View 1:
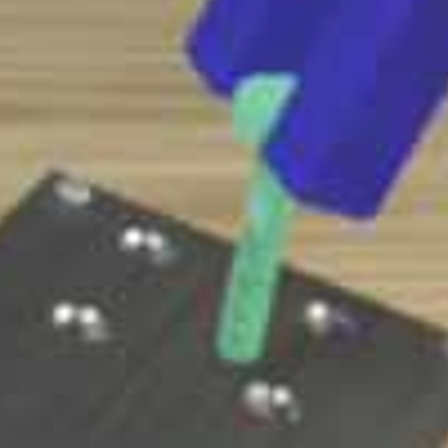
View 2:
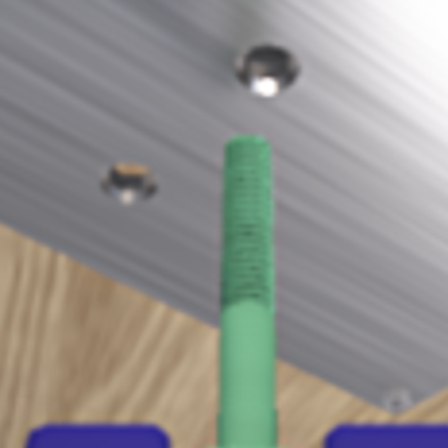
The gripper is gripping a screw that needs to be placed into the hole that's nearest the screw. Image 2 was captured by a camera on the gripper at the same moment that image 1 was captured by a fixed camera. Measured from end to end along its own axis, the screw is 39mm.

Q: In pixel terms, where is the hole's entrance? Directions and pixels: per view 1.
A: x=273, y=402
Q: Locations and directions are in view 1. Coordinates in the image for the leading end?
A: x=238, y=350
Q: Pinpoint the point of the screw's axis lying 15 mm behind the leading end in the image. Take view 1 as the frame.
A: x=257, y=257
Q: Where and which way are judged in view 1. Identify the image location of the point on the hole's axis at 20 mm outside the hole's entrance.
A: x=312, y=280
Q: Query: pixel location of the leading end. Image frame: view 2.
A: x=247, y=147
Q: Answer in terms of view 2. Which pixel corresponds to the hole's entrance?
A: x=267, y=69
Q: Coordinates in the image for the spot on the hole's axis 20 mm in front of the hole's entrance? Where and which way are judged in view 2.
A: x=270, y=206
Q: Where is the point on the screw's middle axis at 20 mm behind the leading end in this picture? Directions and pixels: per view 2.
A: x=247, y=313
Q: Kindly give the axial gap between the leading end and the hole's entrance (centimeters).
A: 0.69 cm
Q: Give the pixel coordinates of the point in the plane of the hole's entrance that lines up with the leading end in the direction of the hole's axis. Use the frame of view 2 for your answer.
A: x=247, y=104
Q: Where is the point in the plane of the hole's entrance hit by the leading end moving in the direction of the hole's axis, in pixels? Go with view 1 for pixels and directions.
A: x=225, y=391
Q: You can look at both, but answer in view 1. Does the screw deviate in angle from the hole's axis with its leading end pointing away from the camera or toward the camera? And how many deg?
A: Away, 3°
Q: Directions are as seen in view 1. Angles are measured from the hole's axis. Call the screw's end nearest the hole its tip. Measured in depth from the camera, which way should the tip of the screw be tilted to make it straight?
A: Toward the camera
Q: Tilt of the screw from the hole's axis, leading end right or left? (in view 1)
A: Right
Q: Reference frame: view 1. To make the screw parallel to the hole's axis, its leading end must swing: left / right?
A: Left
